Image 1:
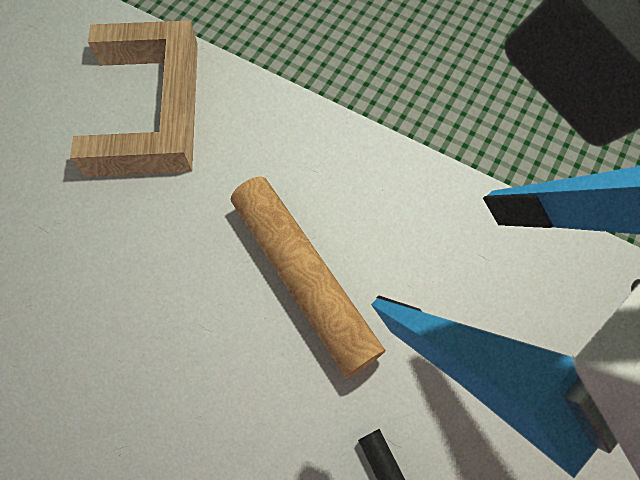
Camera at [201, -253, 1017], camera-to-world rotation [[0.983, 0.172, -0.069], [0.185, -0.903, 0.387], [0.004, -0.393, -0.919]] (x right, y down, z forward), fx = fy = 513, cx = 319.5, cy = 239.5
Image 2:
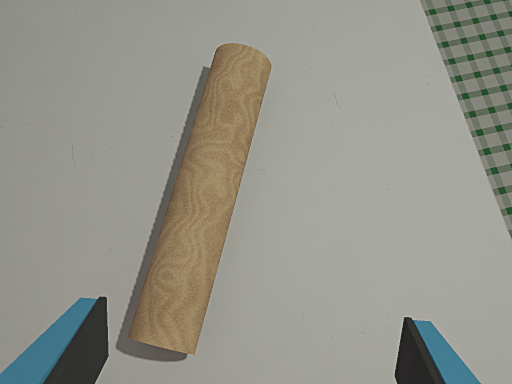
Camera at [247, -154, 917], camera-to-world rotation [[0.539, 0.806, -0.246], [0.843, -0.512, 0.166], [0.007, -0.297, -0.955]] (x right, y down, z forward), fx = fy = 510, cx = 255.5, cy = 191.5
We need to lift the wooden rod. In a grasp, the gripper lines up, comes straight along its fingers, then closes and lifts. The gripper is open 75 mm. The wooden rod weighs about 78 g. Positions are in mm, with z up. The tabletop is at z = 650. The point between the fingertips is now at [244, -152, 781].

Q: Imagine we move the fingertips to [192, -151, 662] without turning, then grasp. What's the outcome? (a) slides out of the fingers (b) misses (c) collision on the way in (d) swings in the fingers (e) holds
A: e

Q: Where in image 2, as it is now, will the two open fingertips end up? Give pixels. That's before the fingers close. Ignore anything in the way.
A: [124, 246] and [272, 256]
